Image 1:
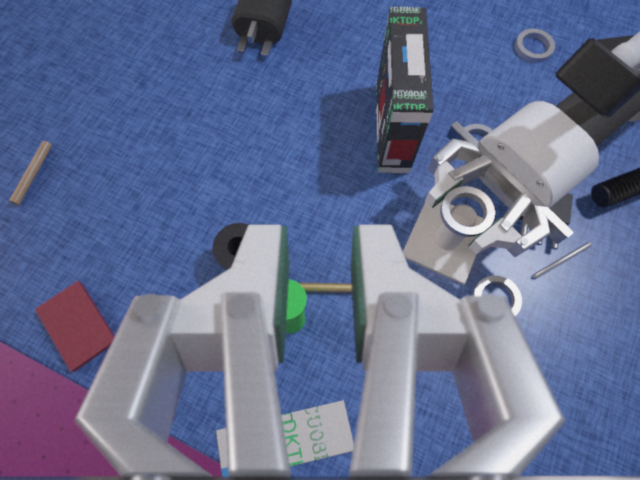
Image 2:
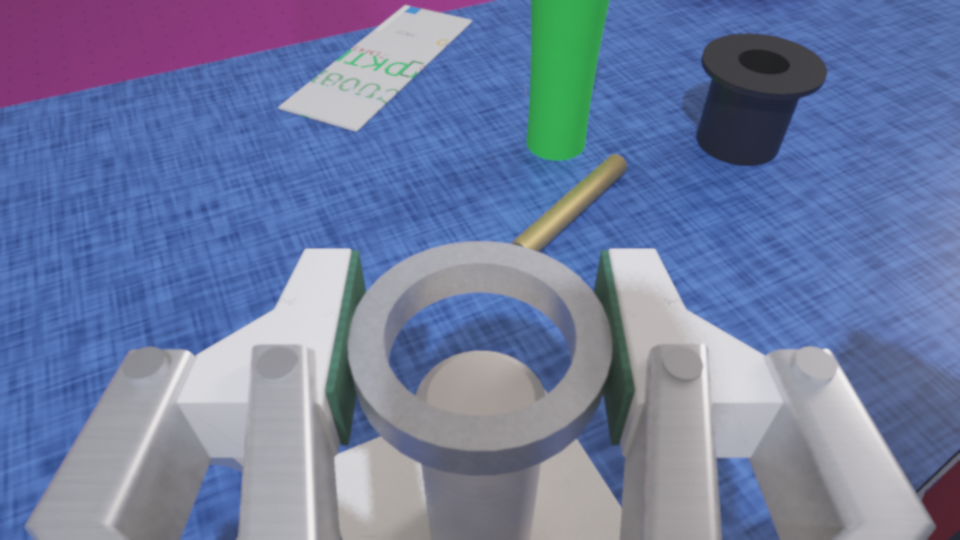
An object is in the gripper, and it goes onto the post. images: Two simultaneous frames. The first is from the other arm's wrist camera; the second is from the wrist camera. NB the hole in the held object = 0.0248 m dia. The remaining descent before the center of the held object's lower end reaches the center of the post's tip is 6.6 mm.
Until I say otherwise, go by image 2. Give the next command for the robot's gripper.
It's lined up and straight, so guide it straight on.
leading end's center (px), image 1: (465, 213)
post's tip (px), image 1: (464, 216)
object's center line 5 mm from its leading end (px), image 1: (467, 210)
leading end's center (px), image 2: (479, 360)
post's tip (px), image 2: (480, 397)
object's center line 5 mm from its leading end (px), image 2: (480, 337)
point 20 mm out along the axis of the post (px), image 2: (481, 304)
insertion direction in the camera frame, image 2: [0.00, 0.69, 0.72]
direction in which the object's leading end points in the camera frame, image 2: [0.00, 0.69, 0.72]
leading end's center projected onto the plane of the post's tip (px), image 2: (479, 387)
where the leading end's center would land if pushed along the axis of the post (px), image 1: (462, 217)

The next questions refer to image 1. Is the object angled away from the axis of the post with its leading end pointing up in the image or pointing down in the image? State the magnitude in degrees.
0°
